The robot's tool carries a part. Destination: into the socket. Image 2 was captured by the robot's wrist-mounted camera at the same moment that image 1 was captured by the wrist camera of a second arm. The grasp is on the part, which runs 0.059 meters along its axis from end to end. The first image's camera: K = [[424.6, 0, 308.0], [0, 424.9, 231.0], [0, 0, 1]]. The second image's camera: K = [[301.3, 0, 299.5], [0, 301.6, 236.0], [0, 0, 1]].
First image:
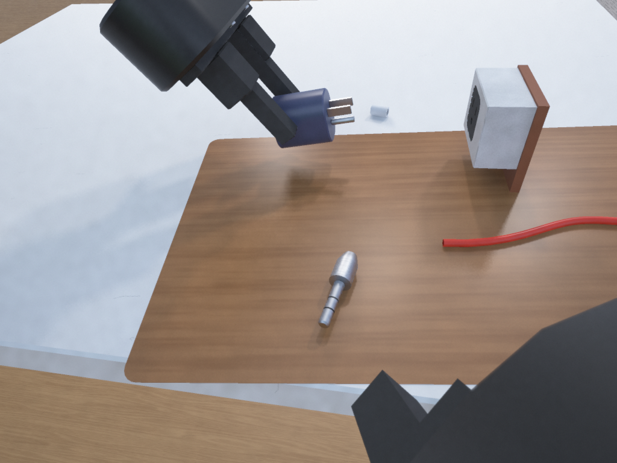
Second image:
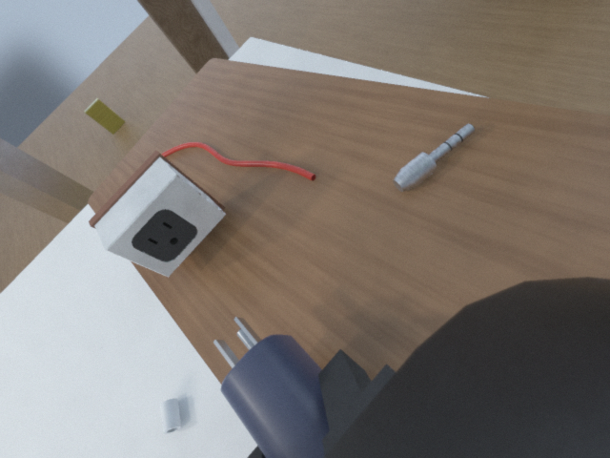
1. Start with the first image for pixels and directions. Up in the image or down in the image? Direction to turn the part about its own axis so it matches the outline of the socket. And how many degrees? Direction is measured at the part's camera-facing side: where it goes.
1° down
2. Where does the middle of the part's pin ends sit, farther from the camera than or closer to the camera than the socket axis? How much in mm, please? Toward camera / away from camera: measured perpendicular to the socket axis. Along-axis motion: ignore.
2.3 mm closer
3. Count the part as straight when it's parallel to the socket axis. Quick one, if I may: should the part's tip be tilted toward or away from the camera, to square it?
Away
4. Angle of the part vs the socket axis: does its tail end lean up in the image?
no
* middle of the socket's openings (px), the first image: (473, 113)
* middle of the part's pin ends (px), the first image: (353, 111)
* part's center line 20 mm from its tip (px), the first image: (326, 115)
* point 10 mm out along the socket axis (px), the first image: (458, 113)
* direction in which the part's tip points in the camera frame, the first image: [0.96, -0.07, -0.28]
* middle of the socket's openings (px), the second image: (166, 237)
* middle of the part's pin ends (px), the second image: (234, 329)
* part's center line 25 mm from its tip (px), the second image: (269, 374)
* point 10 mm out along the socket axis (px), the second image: (172, 245)
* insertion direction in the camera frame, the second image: [-0.62, -0.51, 0.60]
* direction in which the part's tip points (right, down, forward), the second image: [-0.67, -0.59, 0.45]
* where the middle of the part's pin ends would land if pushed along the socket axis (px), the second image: (167, 233)
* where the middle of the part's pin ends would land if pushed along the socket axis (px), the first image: (473, 113)
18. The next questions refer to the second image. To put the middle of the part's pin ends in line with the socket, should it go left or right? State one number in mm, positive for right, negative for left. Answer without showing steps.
-1.3
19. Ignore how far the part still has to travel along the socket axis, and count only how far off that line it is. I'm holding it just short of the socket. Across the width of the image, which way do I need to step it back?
To the left.
